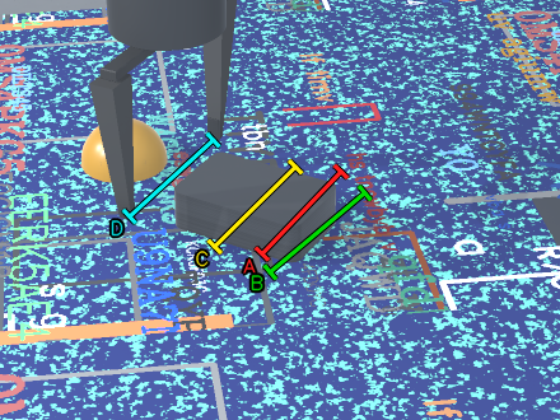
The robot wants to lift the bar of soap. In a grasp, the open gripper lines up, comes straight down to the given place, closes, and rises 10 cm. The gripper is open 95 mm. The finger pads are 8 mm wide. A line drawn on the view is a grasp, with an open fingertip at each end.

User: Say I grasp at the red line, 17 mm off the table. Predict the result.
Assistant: It's held firmly, and lifts cleanly.
